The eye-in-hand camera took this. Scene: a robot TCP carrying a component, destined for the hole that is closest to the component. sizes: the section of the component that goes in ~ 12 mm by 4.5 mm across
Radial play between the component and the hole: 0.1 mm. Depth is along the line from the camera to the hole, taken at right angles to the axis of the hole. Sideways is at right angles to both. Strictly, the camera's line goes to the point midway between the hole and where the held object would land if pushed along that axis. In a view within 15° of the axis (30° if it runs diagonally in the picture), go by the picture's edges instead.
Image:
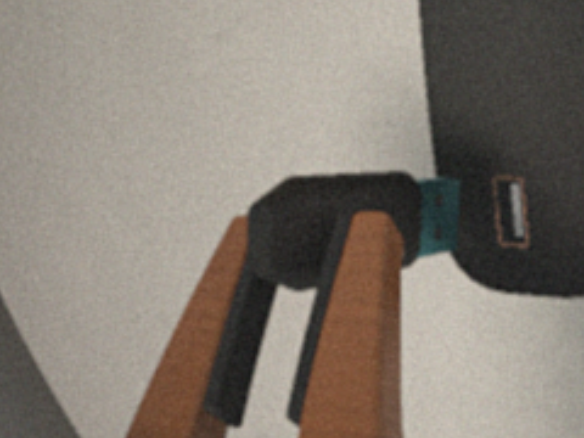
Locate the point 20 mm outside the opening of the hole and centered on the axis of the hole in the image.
(465, 264)

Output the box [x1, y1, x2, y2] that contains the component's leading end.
[436, 176, 460, 250]

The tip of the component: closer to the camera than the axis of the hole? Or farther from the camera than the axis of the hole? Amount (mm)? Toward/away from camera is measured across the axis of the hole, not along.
Farther, 5.0 mm

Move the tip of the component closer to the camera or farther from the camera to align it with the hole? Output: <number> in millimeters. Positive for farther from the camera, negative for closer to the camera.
-5.0

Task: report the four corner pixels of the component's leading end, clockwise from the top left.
(439, 176), (460, 178), (457, 250), (436, 247)

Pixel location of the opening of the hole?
(510, 212)

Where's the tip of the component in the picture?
(448, 213)

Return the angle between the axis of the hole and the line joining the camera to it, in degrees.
31°

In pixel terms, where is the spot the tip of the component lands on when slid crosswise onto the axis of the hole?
(497, 227)

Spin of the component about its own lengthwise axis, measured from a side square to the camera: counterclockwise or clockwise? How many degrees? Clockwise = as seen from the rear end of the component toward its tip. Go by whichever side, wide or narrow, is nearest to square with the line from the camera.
Clockwise, 11°

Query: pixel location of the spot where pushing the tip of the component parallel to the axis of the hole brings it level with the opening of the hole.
(463, 199)

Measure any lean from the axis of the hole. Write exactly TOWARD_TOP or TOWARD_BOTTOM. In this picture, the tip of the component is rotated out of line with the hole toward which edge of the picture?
TOWARD_BOTTOM

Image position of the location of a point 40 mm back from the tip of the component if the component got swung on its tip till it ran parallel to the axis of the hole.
(319, 342)

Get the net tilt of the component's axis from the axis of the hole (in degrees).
21°
